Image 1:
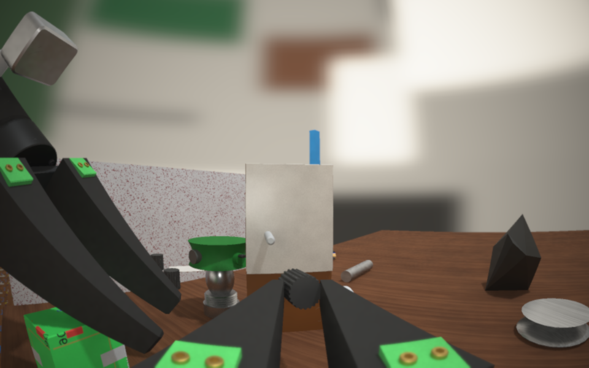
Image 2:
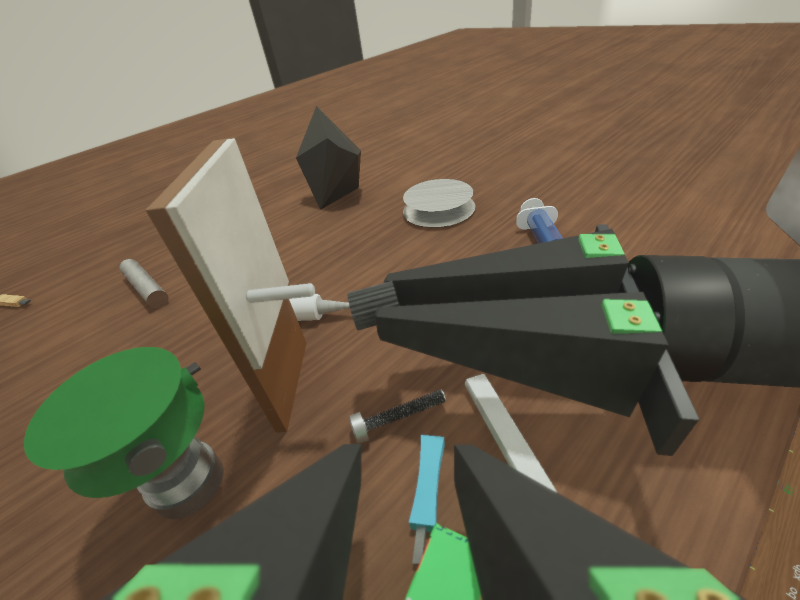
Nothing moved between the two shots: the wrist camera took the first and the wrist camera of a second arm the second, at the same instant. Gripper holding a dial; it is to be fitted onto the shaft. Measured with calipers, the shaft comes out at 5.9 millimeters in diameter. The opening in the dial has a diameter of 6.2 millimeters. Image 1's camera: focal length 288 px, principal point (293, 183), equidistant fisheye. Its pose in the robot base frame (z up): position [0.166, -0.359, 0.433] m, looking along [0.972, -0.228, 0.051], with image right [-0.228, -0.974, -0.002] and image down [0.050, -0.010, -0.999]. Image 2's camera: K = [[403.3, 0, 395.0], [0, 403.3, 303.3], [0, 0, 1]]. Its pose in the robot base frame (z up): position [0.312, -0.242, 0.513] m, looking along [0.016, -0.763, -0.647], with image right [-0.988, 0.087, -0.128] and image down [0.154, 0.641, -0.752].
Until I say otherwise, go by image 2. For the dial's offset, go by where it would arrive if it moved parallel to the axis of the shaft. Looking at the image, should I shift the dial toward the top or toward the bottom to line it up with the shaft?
Shift it toward the top of the image.
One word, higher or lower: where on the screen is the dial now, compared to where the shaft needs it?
lower
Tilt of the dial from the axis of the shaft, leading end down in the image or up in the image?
down
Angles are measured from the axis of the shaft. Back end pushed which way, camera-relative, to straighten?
Toward the camera.
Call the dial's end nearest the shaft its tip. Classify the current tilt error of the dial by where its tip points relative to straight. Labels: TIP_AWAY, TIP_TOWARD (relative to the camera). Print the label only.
TIP_TOWARD
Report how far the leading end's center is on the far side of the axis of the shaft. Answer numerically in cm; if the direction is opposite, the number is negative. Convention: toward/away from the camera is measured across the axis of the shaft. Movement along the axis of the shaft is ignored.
2.60
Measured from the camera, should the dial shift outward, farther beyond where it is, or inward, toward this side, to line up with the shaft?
Inward
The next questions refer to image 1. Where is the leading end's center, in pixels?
(292, 283)
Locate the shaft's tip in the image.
(270, 240)
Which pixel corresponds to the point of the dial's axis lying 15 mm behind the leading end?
(300, 289)
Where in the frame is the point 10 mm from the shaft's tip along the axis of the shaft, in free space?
(272, 243)
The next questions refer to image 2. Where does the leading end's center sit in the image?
(352, 311)
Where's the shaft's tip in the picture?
(313, 289)
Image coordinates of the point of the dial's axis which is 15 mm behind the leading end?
(381, 304)
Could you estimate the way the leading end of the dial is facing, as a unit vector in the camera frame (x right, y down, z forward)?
[-0.97, 0.26, -0.02]
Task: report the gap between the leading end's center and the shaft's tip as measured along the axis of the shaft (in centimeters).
1.16
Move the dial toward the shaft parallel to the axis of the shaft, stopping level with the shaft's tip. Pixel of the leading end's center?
(330, 314)
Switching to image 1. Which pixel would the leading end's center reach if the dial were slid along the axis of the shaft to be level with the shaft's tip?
(289, 278)
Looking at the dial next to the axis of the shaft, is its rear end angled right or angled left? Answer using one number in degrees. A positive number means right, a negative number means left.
10
